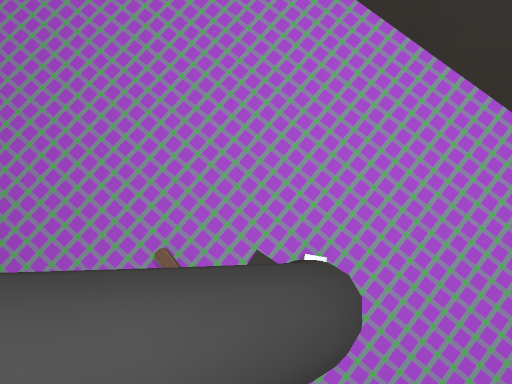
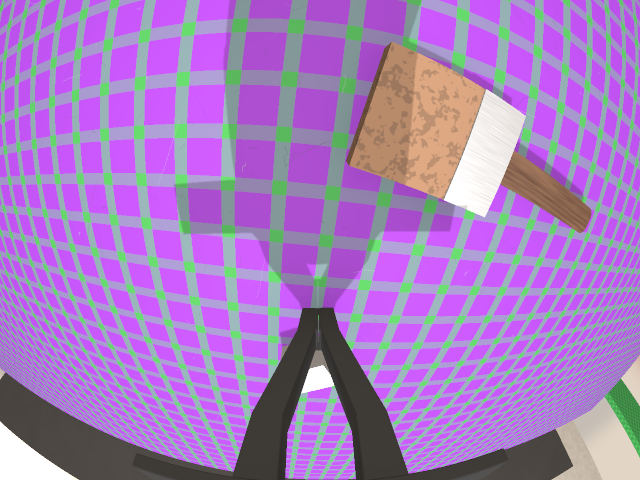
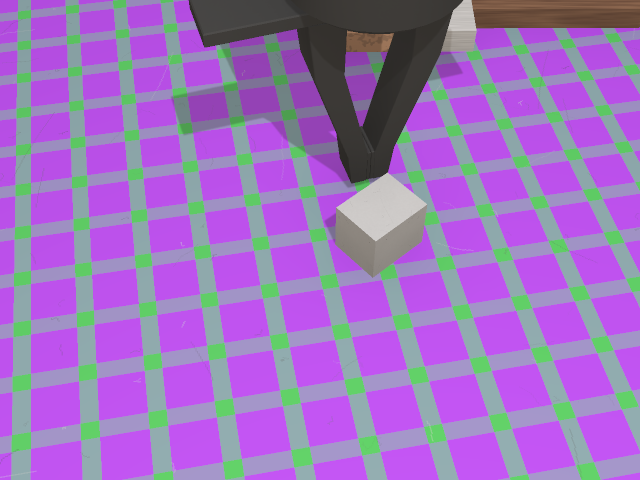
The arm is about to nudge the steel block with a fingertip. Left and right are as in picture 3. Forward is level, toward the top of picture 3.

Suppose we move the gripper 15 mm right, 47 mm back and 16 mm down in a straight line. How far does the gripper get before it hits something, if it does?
About 15 mm
